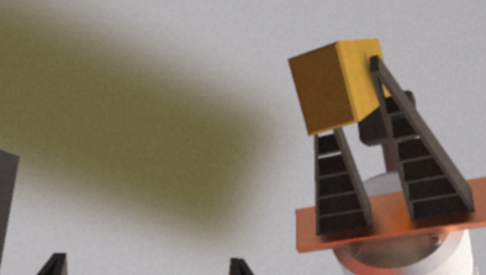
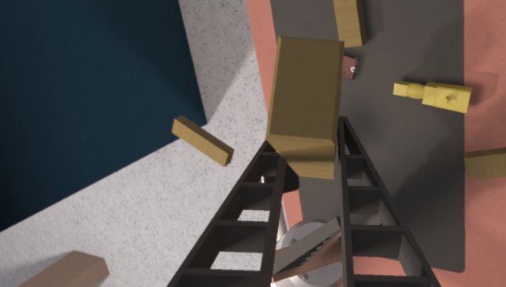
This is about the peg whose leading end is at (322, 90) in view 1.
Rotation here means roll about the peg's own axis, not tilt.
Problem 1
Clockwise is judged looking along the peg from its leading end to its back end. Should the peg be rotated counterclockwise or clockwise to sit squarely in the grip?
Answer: Clockwise
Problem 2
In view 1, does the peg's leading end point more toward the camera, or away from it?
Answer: Toward
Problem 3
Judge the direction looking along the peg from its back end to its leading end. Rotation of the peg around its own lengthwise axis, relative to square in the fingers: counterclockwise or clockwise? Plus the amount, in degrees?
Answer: 4° clockwise
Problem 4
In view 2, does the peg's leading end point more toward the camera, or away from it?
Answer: Away
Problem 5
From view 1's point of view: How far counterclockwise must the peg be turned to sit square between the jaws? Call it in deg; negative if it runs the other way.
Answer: -4
